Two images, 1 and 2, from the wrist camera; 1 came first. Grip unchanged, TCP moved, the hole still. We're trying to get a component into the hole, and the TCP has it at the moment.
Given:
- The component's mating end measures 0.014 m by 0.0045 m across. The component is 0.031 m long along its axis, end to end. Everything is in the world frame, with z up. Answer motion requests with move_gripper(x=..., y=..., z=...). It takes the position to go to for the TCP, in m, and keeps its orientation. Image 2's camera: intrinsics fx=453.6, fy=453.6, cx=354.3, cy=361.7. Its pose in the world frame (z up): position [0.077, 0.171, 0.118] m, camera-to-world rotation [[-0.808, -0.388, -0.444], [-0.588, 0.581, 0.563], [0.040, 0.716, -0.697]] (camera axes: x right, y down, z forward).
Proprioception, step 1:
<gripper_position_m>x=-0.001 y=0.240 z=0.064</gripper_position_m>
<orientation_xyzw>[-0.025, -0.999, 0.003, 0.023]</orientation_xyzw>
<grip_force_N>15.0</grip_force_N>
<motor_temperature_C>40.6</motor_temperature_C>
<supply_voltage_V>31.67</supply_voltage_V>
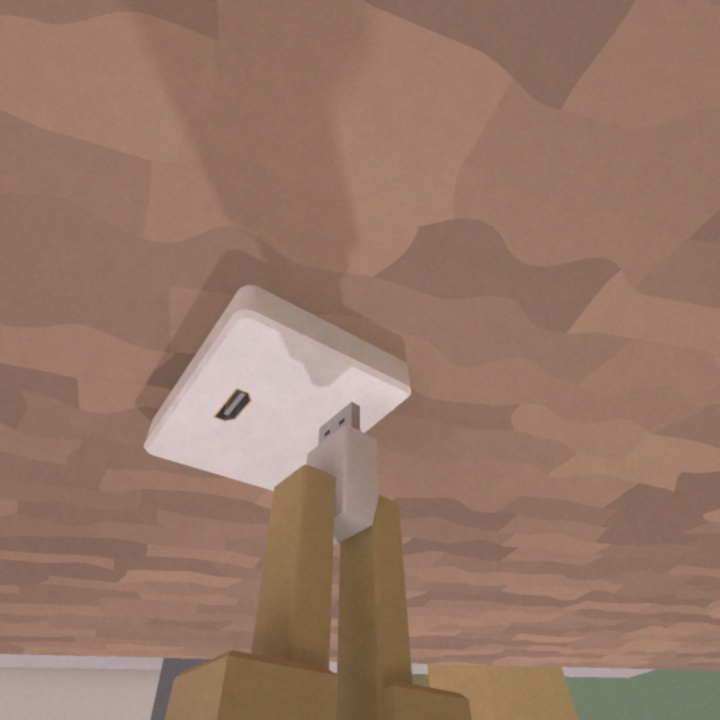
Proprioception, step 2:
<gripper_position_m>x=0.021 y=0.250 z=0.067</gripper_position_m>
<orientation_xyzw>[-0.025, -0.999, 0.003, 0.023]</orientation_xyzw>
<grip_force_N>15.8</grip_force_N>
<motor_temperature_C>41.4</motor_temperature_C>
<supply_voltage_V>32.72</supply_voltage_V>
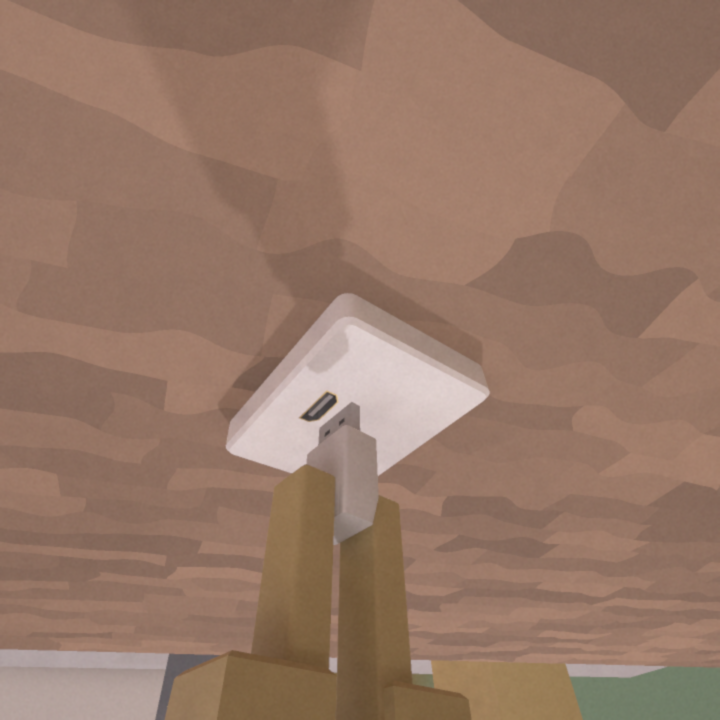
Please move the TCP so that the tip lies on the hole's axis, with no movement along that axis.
move_gripper(x=0.021, y=0.261, z=0.067)
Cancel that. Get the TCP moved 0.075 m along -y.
move_gripper(x=0.021, y=0.175, z=0.067)
